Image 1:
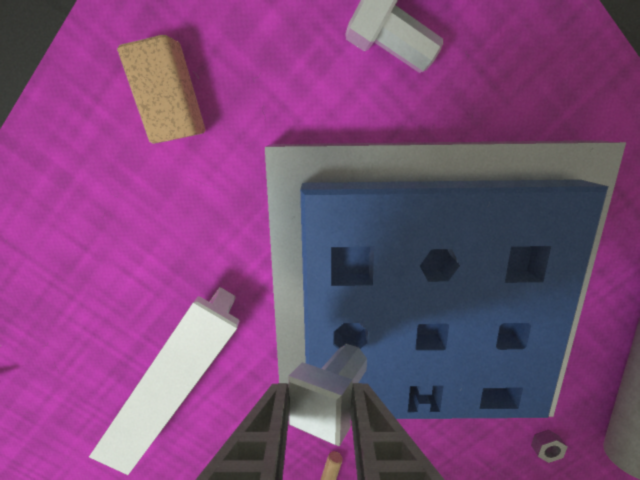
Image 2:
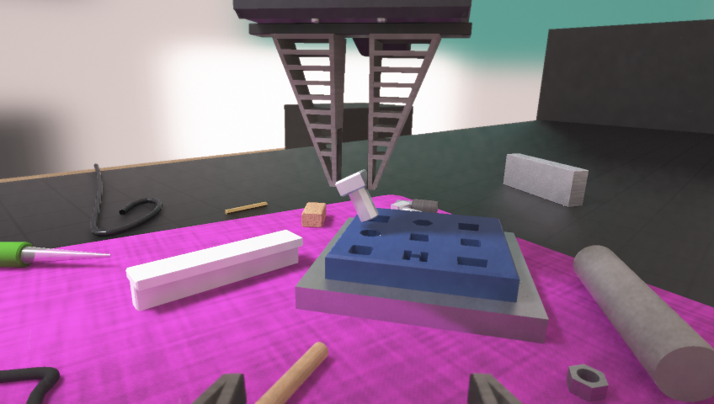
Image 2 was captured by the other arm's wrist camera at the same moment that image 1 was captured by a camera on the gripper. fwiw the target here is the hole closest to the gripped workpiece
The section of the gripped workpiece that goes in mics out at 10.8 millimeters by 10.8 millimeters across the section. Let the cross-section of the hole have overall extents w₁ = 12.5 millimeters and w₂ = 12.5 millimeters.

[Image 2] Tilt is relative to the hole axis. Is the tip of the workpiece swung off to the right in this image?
Yes.
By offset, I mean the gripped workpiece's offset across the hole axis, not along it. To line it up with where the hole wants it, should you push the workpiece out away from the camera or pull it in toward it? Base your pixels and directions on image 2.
Push out
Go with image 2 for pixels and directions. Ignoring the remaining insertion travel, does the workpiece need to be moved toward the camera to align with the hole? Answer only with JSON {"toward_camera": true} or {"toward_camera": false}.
{"toward_camera": false}
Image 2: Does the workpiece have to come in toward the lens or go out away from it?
out
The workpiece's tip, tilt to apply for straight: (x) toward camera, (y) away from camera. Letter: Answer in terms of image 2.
y
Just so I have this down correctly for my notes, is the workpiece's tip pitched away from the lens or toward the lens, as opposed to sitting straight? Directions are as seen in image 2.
Toward
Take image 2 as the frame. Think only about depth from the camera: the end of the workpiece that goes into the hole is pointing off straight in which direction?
Toward the camera
